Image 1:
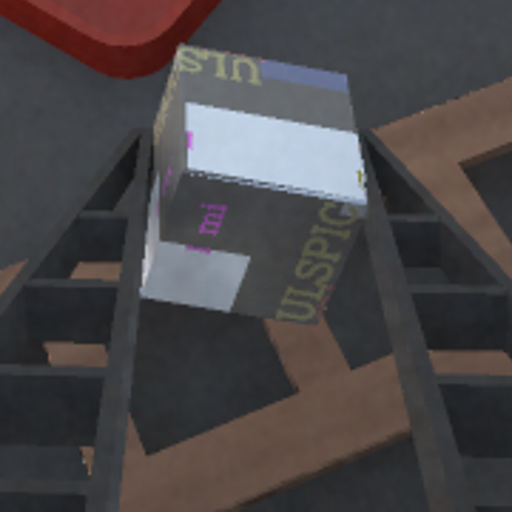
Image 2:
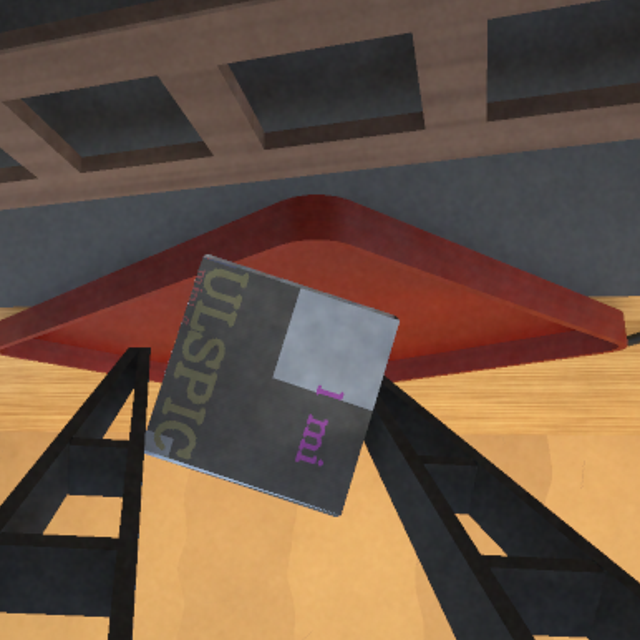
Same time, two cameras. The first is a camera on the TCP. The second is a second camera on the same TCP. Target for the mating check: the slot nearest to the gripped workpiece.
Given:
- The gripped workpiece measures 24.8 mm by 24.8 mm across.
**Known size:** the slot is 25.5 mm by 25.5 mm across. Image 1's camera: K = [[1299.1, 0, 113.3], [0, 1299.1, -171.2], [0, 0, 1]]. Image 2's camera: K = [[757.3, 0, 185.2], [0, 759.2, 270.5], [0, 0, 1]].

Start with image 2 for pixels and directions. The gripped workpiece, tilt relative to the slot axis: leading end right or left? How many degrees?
Right, 17.4°

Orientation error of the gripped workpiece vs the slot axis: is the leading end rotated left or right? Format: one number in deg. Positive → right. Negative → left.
17.4

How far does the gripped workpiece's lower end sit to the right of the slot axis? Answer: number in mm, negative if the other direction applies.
-5.8

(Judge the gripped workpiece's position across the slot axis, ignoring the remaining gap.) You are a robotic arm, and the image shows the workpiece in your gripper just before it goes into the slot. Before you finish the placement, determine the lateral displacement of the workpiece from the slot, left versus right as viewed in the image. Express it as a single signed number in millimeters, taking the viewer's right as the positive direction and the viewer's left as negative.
-5.8 mm

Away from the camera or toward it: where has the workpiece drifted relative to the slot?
Away from it

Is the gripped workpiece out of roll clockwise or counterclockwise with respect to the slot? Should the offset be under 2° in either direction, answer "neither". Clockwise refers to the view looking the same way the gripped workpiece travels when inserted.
Clockwise

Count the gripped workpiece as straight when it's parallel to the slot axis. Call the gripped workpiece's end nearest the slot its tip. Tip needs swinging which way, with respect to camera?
Away from the camera.

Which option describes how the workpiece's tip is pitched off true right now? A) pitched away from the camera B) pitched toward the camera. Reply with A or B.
B

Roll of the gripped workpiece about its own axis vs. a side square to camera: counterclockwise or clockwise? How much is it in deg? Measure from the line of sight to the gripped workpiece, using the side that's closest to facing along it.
Clockwise, 6.9°

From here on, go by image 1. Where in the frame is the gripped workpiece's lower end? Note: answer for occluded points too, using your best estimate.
[224, 242]

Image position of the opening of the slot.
[191, 347]

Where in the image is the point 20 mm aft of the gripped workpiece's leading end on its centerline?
[260, 143]

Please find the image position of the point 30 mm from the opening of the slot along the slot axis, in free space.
[187, 254]

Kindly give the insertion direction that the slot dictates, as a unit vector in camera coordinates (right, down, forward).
[0.06, 0.72, 0.69]

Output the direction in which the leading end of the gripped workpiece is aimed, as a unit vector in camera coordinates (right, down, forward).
[-0.21, 0.84, 0.51]

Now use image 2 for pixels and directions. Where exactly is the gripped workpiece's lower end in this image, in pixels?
[287, 291]

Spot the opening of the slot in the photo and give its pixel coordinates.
[327, 99]

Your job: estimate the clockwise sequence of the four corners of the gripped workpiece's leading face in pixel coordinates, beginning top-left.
[207, 254], [396, 315], [350, 320], [201, 271]

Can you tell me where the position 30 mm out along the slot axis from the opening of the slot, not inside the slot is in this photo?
[330, 298]

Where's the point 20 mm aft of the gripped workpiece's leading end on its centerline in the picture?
[242, 432]

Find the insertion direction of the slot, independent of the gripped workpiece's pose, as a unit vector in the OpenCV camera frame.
[0.05, -0.95, 0.31]

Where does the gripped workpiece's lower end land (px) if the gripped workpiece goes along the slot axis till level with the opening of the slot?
[288, 106]

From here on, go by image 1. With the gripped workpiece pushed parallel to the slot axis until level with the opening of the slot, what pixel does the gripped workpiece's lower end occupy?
[224, 331]
